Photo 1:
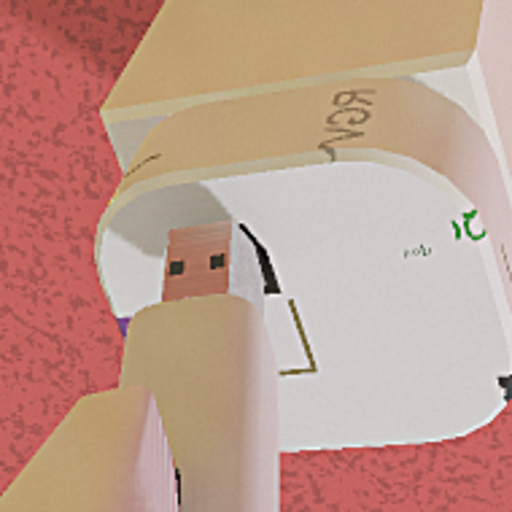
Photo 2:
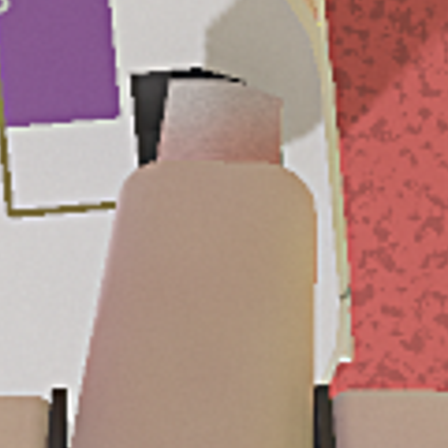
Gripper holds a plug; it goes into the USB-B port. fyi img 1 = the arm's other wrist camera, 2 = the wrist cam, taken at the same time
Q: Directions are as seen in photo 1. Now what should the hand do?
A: Swing the plug's back end 11 degrees left, pivoting on its tip. Turn it 4 degrees counterclockwise, as seen from its back end. Shift the plug 1 mm right and 2 mm away from the camera. Then guide it straight in.
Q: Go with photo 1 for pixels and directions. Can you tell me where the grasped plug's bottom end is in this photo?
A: [211, 255]
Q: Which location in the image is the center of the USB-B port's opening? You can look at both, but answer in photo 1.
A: [225, 263]
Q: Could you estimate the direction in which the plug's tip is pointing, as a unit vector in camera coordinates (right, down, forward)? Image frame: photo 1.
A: [0.08, -0.48, 0.88]
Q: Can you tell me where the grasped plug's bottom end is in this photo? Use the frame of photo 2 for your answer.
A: [227, 134]
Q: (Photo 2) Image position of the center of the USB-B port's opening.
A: [192, 129]
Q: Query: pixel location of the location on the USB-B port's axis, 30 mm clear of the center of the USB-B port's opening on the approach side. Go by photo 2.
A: [197, 333]
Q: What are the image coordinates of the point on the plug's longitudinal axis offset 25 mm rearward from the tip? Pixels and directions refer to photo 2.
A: [203, 377]
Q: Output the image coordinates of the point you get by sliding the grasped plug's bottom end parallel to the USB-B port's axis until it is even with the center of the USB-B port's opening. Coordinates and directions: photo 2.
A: [226, 123]
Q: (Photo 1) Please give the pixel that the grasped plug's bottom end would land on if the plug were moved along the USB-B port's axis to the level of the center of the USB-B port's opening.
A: [216, 242]
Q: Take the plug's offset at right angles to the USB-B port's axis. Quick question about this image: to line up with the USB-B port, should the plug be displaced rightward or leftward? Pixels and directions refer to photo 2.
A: It should be displaced leftward.
